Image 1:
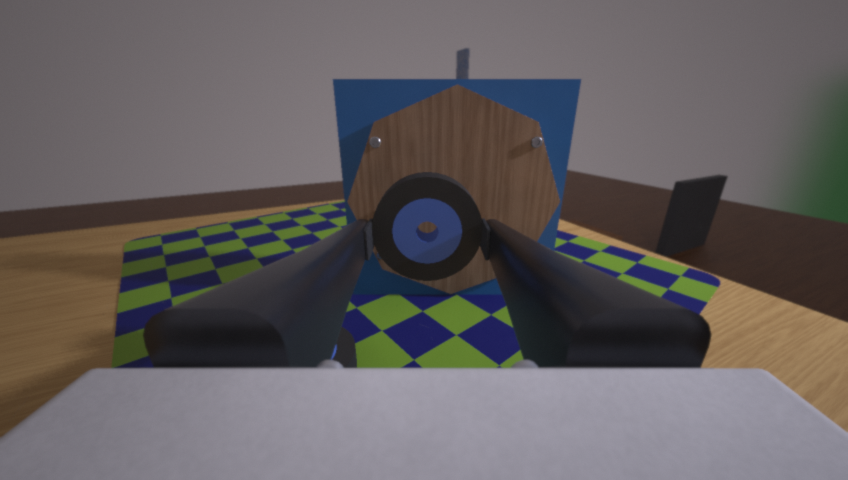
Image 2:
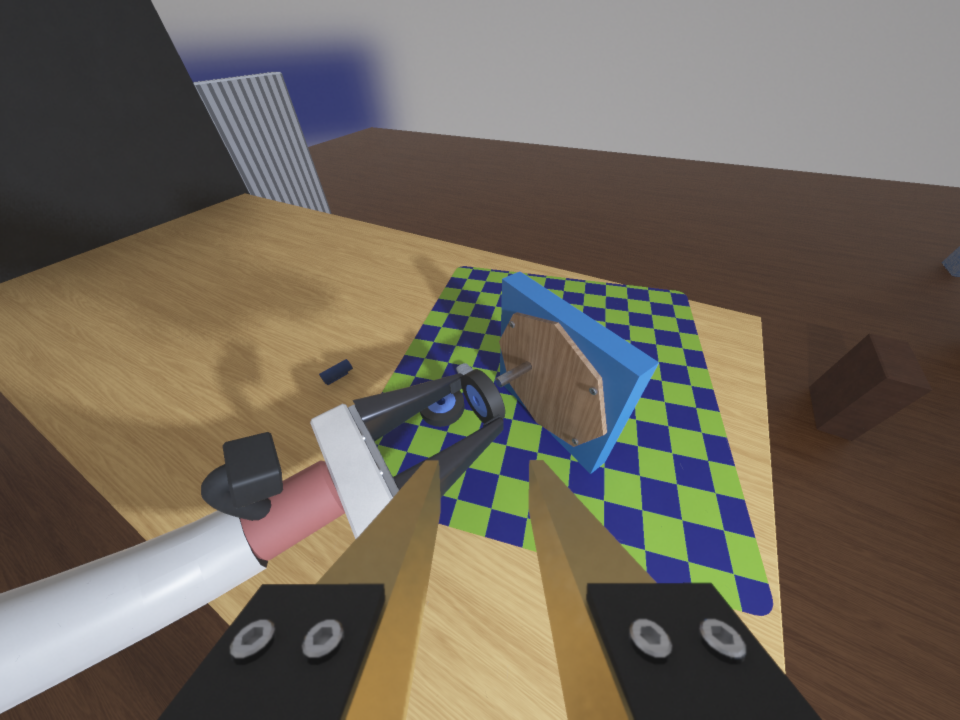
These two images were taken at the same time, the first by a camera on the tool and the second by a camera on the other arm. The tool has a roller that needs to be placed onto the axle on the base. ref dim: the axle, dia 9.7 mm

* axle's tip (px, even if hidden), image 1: [419, 212]
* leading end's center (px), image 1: [427, 223]
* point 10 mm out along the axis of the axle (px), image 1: [418, 218]
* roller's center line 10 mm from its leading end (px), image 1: [427, 230]
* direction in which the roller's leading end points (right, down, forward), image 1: [0.00, -0.37, 0.93]
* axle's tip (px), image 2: [497, 383]
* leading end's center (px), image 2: [488, 394]
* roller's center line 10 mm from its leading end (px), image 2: [479, 399]
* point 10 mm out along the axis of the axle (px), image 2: [488, 388]
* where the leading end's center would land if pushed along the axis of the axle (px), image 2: [500, 387]
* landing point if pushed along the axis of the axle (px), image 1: [427, 214]
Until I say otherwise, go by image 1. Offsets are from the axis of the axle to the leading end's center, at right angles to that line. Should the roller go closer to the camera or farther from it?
Closer
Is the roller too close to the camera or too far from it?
Too far
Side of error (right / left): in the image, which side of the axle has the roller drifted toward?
Right
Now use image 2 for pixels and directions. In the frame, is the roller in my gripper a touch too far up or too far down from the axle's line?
down
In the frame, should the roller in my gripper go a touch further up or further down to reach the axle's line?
up
